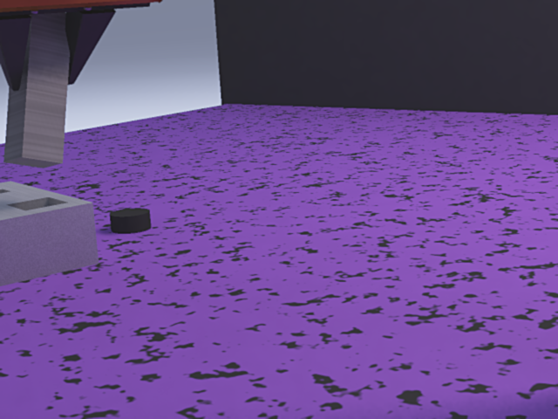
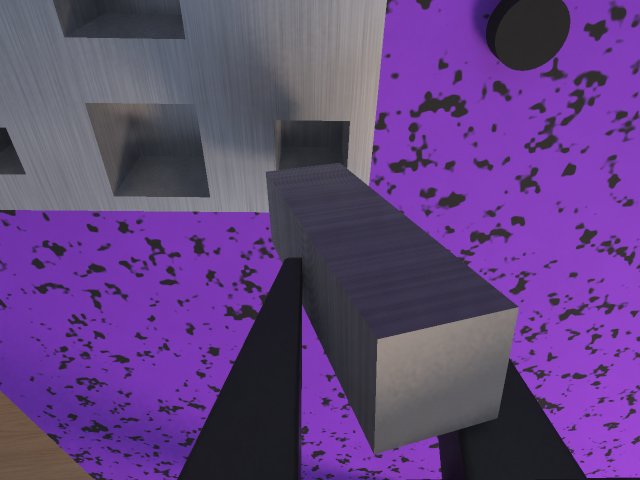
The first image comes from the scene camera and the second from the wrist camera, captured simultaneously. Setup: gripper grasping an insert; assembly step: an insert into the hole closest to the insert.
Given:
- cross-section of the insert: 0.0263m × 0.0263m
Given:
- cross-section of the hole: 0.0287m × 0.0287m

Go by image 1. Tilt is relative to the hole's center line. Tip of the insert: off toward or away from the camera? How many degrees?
Toward, 18°
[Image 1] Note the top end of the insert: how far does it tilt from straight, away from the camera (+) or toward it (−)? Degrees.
18°
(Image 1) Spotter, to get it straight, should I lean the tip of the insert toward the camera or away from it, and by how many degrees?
Away from the camera, 18°
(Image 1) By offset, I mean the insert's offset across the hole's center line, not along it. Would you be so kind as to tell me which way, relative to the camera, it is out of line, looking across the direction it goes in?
Toward the camera
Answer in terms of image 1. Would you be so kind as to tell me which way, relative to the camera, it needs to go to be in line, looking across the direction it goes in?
Away from the camera
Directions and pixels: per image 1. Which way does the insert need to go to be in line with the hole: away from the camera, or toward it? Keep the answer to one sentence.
It needs to go away from the camera.
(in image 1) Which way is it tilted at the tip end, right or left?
left
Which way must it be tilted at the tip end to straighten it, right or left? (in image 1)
right
